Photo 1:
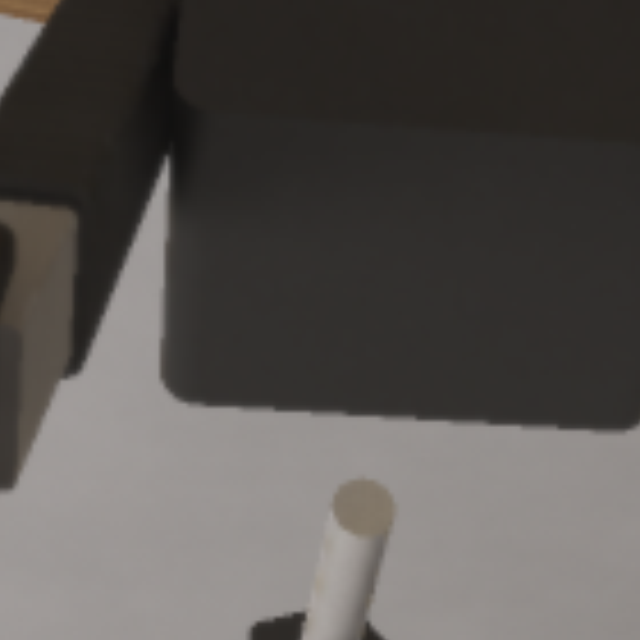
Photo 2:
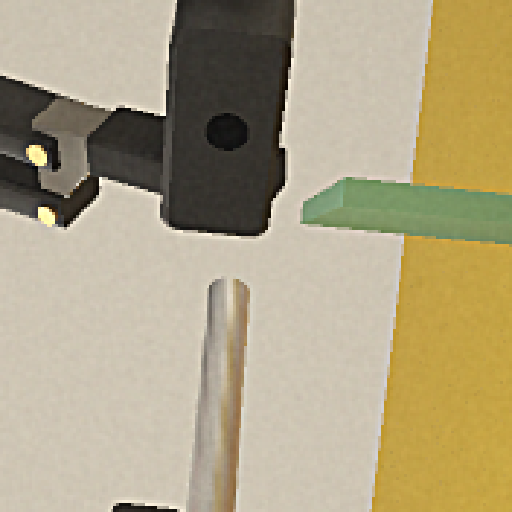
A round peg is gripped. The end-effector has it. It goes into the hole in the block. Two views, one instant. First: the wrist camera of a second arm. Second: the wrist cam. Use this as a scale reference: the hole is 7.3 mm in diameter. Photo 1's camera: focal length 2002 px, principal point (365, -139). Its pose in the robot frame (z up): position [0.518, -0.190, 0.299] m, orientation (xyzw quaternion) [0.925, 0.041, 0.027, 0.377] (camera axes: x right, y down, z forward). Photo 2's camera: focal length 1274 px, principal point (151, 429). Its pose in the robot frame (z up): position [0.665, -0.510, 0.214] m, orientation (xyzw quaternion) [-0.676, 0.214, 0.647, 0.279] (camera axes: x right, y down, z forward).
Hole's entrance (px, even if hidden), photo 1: (433, 323)
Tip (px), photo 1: (363, 507)
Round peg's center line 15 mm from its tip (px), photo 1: (345, 581)
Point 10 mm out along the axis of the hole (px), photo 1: (420, 389)
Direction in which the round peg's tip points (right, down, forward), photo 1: [0.13, -0.73, -0.67]
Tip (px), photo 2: (228, 293)
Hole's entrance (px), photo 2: (227, 132)
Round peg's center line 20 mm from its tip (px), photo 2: (220, 395)
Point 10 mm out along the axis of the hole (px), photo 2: (222, 170)
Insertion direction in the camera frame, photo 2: [0.11, -0.75, 0.65]
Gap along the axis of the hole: 35 mm
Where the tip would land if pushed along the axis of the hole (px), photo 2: (244, 147)
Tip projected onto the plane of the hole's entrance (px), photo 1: (402, 291)

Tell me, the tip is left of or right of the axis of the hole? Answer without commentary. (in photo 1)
Left

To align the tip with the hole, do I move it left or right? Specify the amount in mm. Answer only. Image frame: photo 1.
3 mm right

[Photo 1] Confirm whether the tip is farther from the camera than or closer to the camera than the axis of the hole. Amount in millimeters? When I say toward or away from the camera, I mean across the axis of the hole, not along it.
3 mm farther

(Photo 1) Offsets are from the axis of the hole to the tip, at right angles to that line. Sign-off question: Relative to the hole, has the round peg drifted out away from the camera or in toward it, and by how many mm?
Out away from the camera, 3 mm

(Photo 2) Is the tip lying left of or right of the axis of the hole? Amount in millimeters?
3 mm right

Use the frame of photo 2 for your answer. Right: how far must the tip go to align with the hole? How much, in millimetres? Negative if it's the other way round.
-3
